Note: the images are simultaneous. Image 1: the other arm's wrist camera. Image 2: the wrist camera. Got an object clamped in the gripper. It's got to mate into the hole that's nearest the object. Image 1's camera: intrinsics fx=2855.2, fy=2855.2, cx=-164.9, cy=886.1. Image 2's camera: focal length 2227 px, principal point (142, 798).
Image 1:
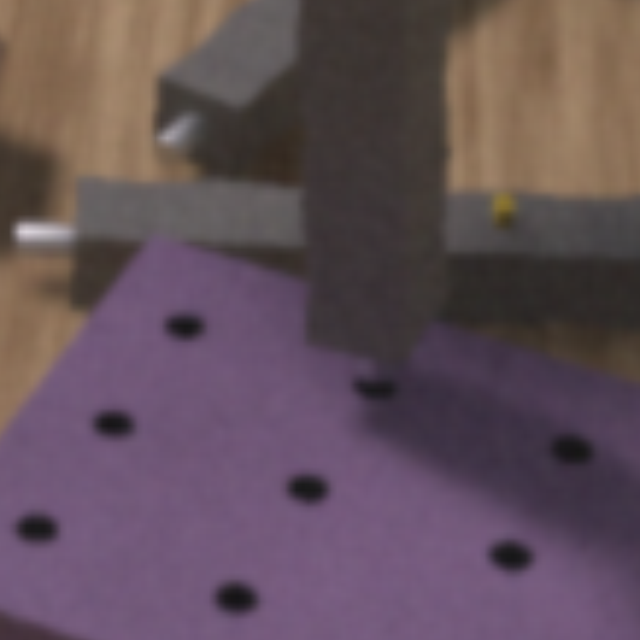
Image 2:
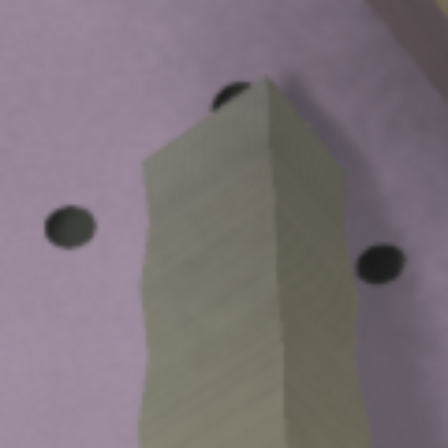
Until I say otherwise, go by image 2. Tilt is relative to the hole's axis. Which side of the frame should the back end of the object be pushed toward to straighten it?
Right
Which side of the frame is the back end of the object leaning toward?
Left
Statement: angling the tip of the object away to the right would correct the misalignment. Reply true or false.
false
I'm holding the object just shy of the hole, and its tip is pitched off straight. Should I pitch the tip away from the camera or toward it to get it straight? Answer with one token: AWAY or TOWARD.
TOWARD
